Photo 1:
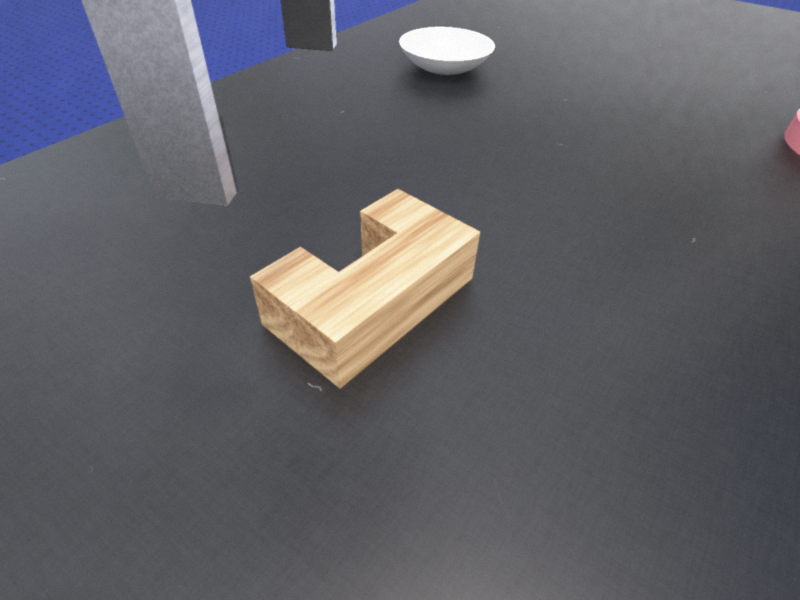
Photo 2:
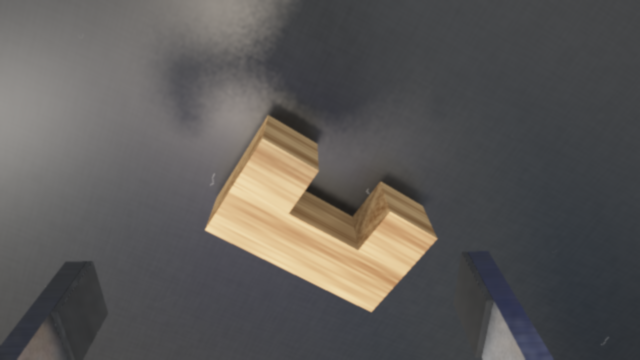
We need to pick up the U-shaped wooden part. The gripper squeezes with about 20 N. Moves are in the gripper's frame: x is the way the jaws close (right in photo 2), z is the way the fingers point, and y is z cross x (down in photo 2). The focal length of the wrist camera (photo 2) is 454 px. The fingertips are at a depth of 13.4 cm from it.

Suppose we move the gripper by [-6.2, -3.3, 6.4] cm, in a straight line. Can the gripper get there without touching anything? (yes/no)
yes

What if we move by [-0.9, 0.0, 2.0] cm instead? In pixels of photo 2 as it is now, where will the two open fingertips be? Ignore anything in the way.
[98, 247] and [411, 240]

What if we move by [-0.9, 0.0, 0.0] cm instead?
[70, 288] and [426, 278]

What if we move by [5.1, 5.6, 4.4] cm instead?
[289, 317] and [527, 310]

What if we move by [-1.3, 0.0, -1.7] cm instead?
[25, 333] and [428, 321]
